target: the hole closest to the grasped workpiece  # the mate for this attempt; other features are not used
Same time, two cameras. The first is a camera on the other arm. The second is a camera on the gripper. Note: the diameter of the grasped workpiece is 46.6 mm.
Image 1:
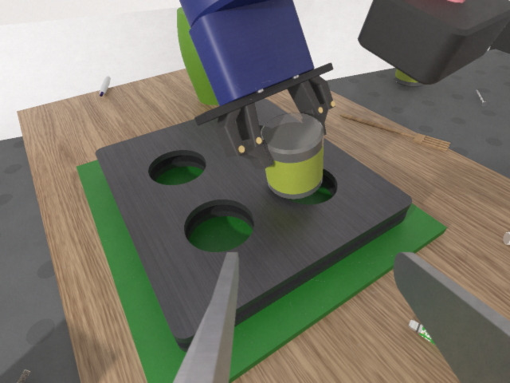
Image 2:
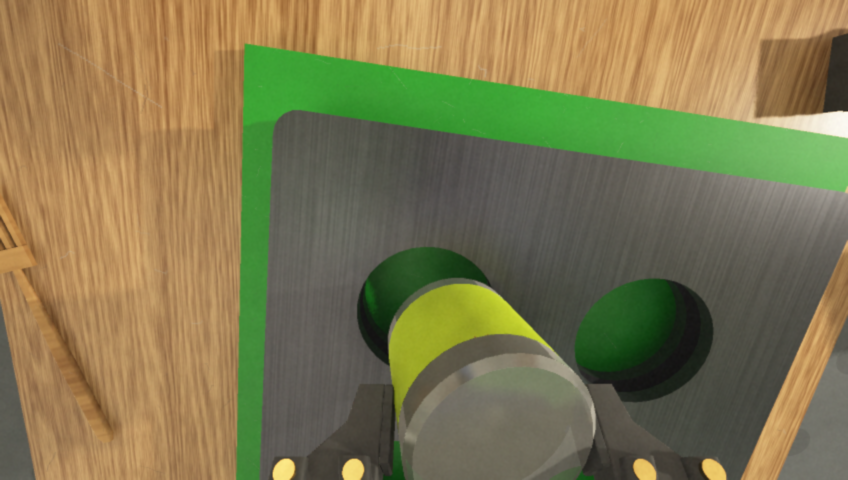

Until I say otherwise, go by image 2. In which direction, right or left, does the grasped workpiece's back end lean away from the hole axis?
right
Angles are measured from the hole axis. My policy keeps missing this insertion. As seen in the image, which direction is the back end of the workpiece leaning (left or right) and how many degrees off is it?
Right, 9.4 degrees
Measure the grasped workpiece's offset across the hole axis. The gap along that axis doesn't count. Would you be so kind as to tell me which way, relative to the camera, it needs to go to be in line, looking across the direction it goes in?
Toward the camera
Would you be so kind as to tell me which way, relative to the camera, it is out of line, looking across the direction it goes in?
Away from the camera
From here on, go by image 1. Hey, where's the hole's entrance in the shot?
[306, 182]
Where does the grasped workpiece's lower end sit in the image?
[294, 179]
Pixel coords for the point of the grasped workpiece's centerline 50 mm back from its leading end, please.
[291, 132]
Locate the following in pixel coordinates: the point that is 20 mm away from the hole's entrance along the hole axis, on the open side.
[308, 164]
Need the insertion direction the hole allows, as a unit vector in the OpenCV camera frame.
[0.02, 0.73, 0.68]
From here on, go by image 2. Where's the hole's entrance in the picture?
[426, 314]
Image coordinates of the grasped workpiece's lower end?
[450, 336]
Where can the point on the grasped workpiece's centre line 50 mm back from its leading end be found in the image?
[502, 443]
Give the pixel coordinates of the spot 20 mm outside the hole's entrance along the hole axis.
[427, 342]
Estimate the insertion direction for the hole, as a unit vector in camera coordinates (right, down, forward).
[0.00, -0.24, 0.97]
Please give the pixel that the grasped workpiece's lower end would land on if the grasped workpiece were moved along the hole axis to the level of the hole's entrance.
[449, 329]
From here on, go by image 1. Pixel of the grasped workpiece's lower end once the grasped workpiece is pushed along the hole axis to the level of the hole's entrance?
[294, 183]
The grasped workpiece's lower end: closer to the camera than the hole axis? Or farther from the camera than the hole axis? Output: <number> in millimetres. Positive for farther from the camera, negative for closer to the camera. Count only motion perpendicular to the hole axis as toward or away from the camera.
-3
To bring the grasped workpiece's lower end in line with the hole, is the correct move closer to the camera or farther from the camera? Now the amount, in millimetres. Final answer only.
farther, 3 mm
